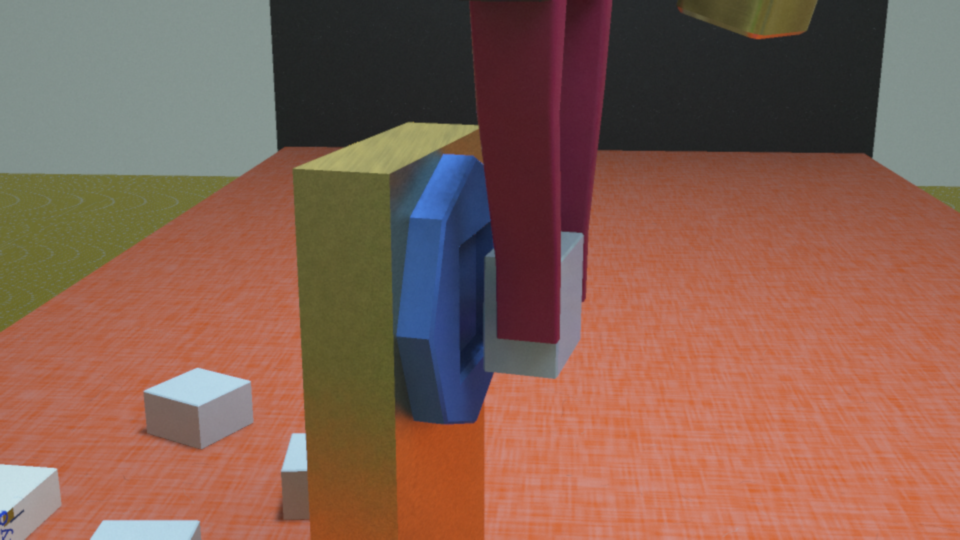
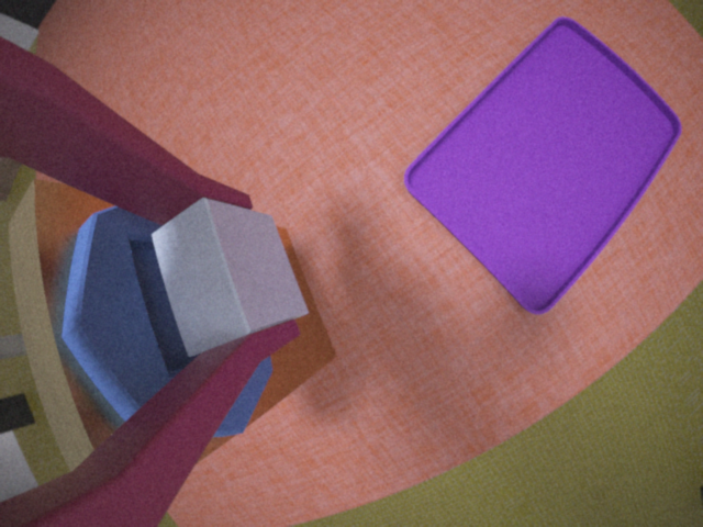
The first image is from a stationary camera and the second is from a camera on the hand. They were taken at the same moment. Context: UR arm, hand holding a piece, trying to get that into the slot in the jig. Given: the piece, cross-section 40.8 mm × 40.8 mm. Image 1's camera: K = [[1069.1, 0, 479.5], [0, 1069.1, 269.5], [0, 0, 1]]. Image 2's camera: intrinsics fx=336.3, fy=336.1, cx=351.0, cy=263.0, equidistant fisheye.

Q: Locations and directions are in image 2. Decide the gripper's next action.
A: It's lined up and straight, so push it straight in.
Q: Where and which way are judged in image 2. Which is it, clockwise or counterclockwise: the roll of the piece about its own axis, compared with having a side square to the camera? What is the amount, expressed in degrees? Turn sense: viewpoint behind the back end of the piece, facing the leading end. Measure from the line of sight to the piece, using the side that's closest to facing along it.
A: 13° clockwise
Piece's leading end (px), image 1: [499, 297]
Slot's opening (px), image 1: [479, 296]
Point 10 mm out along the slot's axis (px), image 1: [506, 298]
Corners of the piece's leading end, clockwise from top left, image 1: [483, 257], [513, 230], [512, 332], [483, 368]
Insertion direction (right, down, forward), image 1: [-0.96, -0.08, 0.27]
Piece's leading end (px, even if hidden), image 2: [206, 290]
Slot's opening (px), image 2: [194, 297]
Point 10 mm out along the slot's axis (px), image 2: [212, 287]
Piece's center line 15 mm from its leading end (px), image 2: [237, 275]
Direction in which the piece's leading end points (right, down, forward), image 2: [-0.89, 0.39, 0.25]
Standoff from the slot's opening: 7.2 mm
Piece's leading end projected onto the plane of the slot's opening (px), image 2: [193, 297]
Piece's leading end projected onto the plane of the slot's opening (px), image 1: [479, 295]
